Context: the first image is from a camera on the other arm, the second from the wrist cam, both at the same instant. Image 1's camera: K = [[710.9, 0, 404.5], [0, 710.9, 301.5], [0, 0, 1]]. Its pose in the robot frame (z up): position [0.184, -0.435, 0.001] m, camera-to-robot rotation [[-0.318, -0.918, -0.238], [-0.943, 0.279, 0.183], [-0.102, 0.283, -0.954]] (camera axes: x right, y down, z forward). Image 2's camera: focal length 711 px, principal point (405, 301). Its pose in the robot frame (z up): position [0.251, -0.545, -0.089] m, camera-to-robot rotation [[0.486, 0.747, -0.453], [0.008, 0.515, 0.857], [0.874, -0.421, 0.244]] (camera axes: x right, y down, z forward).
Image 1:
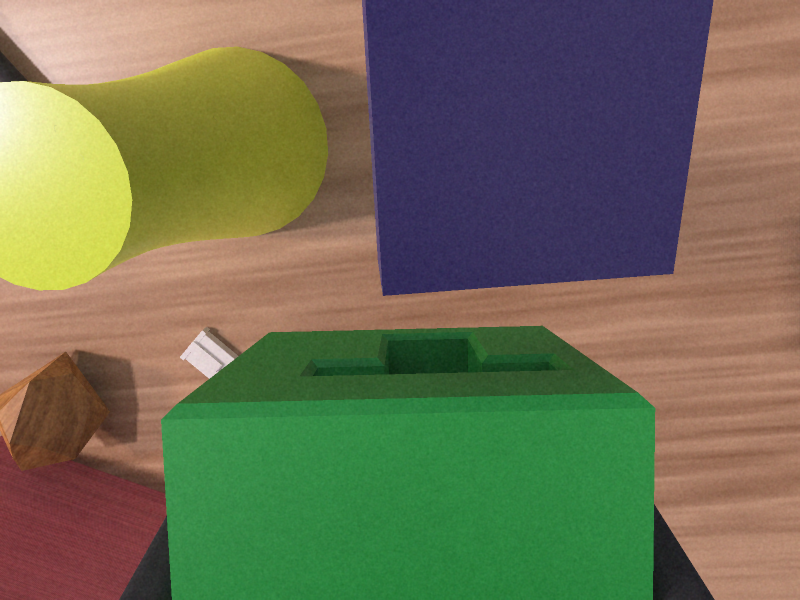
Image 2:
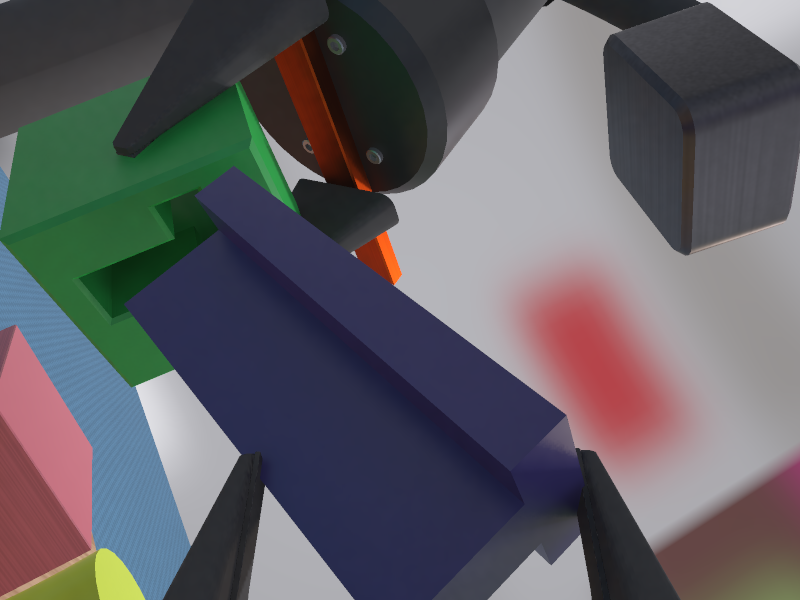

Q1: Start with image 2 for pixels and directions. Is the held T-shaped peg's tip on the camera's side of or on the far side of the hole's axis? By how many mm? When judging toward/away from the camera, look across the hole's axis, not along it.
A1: 12 mm to the camera's side
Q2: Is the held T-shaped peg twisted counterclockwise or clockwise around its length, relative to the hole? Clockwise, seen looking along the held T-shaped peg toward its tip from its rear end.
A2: counterclockwise
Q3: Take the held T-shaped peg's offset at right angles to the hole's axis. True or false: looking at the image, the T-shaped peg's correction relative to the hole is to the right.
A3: False
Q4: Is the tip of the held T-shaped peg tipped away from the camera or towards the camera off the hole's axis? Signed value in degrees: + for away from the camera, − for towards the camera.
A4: 6.9
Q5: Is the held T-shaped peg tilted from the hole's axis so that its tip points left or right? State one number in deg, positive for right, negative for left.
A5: -20.1
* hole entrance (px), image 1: (431, 349)
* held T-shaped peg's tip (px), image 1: (499, 231)
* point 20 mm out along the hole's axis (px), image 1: (428, 207)
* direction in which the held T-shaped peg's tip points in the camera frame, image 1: [0.04, 0.89, 0.46]
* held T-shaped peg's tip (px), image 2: (208, 272)
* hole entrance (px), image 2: (163, 274)
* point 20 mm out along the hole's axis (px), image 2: (169, 336)
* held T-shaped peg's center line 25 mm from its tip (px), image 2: (274, 338)
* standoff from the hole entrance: 17 mm
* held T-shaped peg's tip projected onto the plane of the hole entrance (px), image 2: (200, 223)
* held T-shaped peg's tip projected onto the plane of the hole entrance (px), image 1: (500, 365)
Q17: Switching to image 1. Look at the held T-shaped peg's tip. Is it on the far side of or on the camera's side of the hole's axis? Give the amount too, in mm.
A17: 12 mm to the camera's side
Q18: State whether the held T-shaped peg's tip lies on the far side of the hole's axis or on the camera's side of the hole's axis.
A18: camera's side
